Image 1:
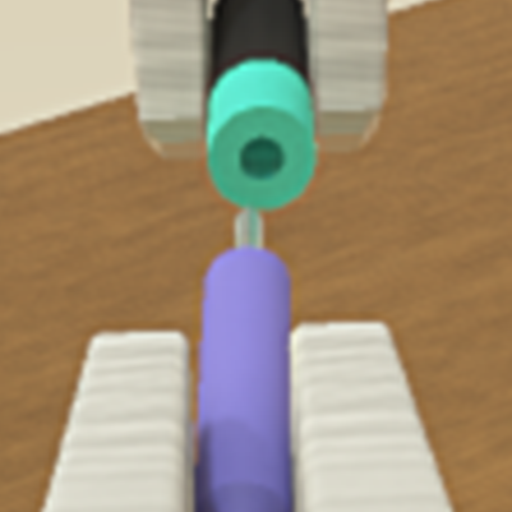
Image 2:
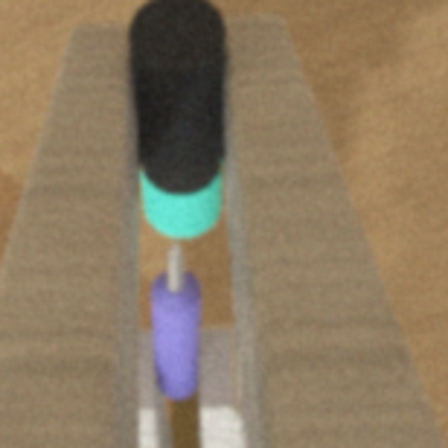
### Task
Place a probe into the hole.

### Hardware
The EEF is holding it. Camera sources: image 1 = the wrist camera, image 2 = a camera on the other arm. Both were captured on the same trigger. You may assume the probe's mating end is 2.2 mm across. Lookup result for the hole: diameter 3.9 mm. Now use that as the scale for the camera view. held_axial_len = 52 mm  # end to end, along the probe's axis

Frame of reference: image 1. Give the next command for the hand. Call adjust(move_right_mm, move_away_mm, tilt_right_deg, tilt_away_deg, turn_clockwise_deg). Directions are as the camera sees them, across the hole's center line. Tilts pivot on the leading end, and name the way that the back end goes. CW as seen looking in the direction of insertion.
adjust(1.1, 0.3, 1, 0, 0)
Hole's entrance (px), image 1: (261, 159)
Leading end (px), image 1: (249, 206)
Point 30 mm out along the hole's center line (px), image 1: (265, 316)
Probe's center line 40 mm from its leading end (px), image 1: (244, 448)
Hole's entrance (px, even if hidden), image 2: (183, 202)
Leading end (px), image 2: (175, 242)
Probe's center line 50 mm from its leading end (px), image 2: (177, 378)
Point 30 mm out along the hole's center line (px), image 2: (186, 301)
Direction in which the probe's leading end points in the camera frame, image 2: [-0.07, -0.37, -0.93]
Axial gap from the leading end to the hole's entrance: 10.4 mm
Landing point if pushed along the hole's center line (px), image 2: (173, 204)
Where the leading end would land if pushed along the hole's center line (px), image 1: (248, 156)

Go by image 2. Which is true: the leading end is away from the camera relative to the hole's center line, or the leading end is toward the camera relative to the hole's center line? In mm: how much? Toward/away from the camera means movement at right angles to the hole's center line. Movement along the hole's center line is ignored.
Toward, 0.3 mm

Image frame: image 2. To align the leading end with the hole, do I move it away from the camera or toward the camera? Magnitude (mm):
Away, 0.3 mm
